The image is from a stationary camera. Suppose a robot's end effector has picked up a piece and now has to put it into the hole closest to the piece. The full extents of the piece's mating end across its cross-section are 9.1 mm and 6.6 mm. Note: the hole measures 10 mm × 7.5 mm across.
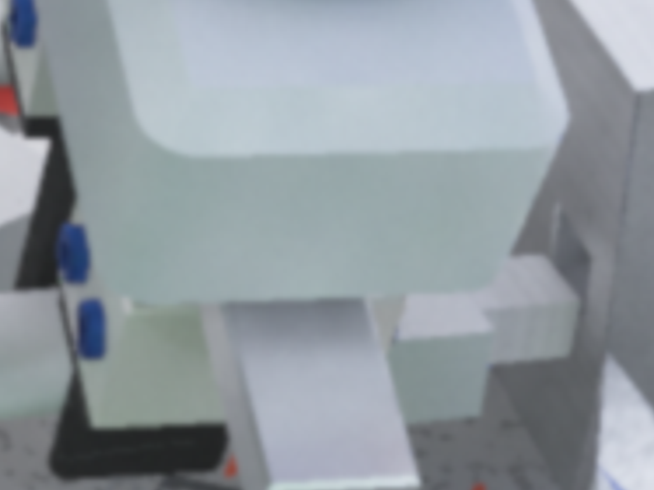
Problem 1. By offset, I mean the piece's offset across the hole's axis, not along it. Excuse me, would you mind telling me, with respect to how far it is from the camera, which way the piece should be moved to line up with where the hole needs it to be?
Nearer the camera

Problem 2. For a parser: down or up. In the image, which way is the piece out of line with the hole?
down

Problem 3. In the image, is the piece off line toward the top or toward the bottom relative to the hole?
Toward the bottom

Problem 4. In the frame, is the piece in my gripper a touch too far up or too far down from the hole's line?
down

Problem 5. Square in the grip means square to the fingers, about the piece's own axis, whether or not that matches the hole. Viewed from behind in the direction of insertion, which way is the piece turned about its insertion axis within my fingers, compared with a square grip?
Anticlockwise

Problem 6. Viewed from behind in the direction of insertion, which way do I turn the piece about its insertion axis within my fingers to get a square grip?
Clockwise

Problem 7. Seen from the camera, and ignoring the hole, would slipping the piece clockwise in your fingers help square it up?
Yes

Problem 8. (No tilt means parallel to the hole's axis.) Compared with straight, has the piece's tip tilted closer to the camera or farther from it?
Farther from the camera.

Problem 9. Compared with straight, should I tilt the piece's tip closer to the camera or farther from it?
Closer to the camera.

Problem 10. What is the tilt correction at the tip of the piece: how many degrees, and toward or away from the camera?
6.1° toward the camera

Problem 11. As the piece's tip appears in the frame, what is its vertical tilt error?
Tip tilted down
